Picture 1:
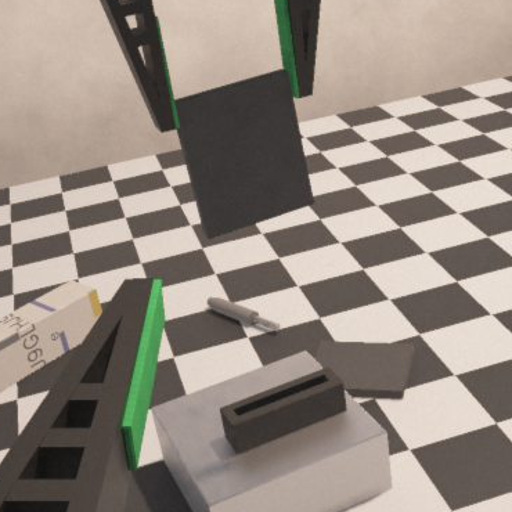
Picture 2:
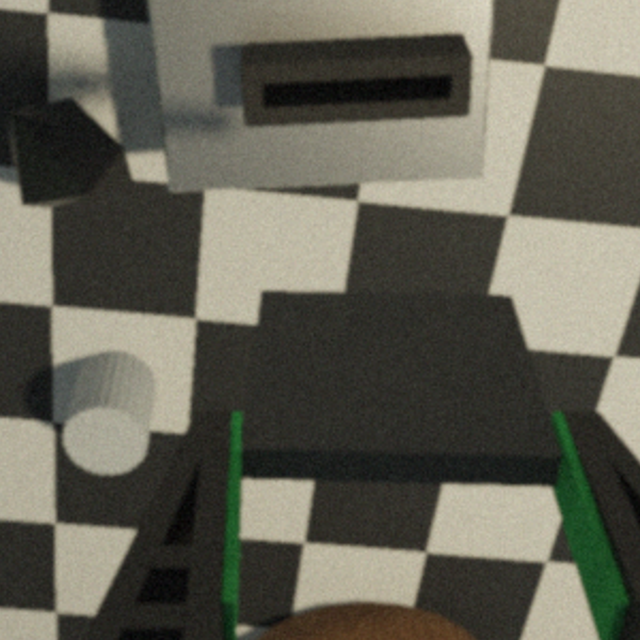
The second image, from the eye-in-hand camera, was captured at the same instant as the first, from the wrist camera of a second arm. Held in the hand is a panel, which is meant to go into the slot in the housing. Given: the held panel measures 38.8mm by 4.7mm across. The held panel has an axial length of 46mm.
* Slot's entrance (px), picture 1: x=281, y=394
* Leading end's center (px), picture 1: x=260, y=219
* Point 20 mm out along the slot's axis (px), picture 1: x=274, y=351
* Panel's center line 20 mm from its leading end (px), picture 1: x=247, y=163
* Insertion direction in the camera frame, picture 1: [0.13, 0.87, 0.48]
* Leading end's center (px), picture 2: x=385, y=305
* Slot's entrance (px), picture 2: x=356, y=91
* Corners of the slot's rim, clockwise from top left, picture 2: x=261, y=83, x=452, y=74, x=451, y=99, x=262, y=107
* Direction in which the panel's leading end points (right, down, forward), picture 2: [0.04, -0.52, 0.85]
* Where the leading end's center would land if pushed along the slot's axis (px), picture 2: x=357, y=123
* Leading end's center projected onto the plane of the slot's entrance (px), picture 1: x=289, y=403
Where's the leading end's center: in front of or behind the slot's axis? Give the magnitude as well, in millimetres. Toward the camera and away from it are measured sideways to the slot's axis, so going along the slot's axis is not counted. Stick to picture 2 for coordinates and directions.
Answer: 7 mm behind
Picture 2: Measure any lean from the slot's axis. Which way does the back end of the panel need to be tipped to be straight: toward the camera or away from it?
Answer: The back end needs to be tipped away from the camera.
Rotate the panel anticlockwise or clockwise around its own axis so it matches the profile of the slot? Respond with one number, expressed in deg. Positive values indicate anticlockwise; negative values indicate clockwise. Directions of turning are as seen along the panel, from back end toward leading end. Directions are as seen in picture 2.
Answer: 3
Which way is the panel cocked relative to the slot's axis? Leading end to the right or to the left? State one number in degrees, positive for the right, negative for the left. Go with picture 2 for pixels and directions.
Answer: 2
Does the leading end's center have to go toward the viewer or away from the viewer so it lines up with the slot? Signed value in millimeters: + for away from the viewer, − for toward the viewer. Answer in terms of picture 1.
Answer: 6
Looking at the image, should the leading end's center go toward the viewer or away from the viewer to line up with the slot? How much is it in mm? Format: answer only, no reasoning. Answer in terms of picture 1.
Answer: 6 mm away
